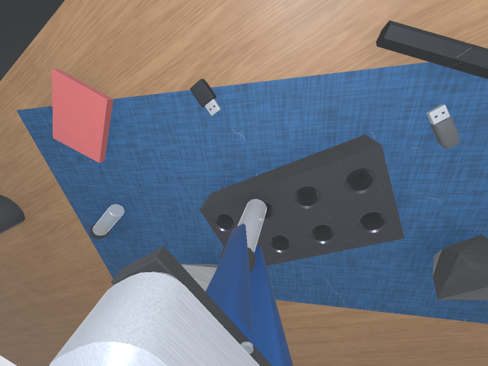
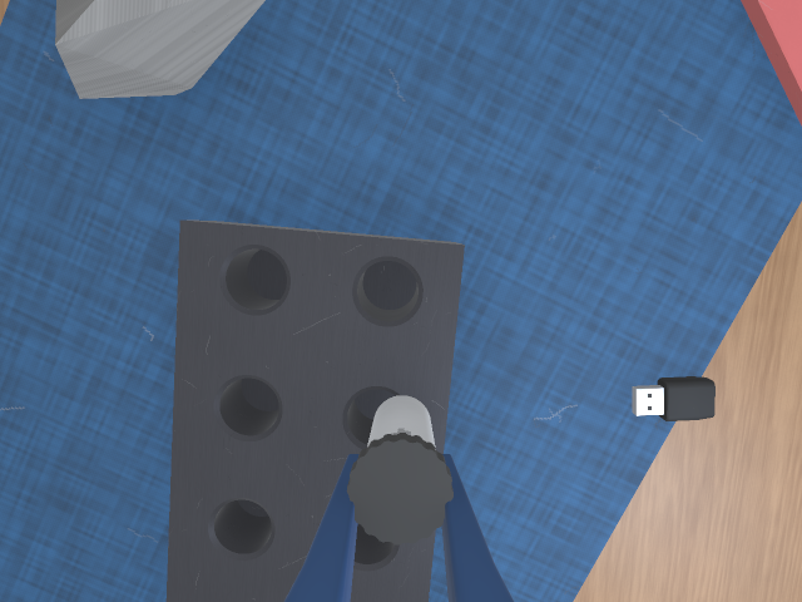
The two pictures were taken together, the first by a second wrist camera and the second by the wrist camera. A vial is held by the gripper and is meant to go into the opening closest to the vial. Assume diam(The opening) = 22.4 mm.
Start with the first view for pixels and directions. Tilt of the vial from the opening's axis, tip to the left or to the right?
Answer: Right
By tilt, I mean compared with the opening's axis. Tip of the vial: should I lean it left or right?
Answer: Left.
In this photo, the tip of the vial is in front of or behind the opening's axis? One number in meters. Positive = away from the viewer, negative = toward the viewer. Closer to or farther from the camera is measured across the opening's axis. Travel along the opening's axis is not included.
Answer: -0.007
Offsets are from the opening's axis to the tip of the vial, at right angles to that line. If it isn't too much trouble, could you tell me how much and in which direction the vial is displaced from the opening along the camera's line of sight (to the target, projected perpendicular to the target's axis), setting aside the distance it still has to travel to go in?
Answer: 7 mm toward the camera
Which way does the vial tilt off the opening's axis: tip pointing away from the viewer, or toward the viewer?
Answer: Toward
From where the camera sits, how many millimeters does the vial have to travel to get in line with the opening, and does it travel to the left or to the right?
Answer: 6 mm, to the right
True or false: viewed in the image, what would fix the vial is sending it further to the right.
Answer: True
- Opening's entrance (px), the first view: x=262, y=211
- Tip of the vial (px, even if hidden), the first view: x=257, y=206
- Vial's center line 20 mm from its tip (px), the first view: x=252, y=219
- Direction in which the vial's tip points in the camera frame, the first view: [0.26, -0.48, 0.84]
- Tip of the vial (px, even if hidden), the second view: x=402, y=423
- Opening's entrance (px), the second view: x=376, y=419
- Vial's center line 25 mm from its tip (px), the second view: x=401, y=442
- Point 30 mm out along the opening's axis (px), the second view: x=372, y=451
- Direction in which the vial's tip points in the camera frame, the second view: [0.01, -0.03, 1.00]
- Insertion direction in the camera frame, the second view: [0.00, -0.13, 0.99]
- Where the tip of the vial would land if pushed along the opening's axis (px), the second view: x=402, y=418
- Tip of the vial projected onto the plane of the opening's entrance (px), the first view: x=257, y=204
